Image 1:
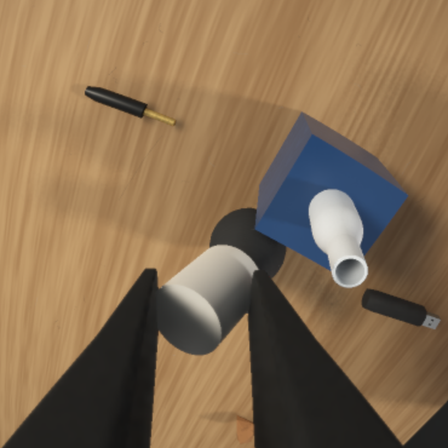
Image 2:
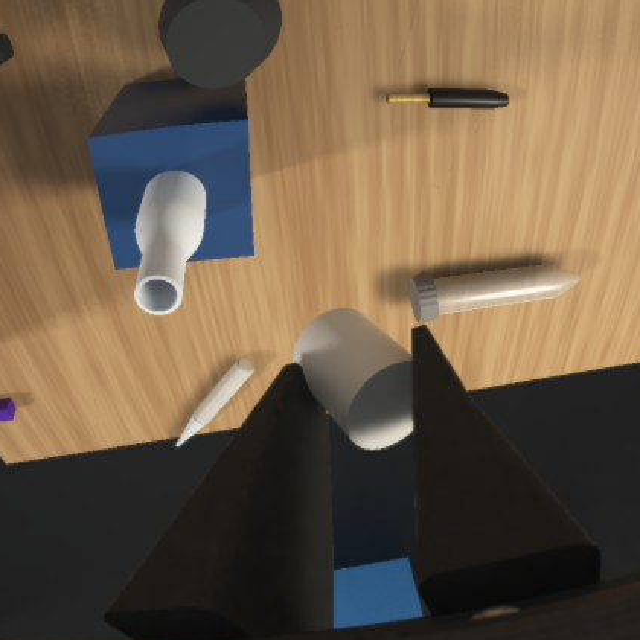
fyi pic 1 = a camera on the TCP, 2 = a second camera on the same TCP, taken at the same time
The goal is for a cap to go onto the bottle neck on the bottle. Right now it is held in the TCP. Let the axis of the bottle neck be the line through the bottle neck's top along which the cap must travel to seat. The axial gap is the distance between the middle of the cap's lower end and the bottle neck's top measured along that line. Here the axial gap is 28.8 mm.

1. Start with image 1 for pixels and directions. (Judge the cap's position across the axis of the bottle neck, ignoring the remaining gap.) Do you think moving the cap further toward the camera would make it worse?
Yes
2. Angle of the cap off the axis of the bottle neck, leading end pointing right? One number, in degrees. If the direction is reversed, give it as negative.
21
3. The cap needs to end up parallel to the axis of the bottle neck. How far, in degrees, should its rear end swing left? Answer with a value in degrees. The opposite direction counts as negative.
-21
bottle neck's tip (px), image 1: (349, 272)
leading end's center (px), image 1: (229, 277)
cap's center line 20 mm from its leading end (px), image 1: (185, 320)
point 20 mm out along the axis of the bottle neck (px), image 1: (359, 308)
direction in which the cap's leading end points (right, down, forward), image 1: [0.53, -0.51, 0.68]
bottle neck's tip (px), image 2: (158, 296)
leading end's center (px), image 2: (333, 348)
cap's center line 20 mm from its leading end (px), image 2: (391, 406)
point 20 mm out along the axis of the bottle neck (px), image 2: (149, 354)
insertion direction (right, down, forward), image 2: [-0.16, -0.73, 0.67]
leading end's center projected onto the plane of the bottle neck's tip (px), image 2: (313, 264)
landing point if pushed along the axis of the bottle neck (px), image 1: (239, 228)
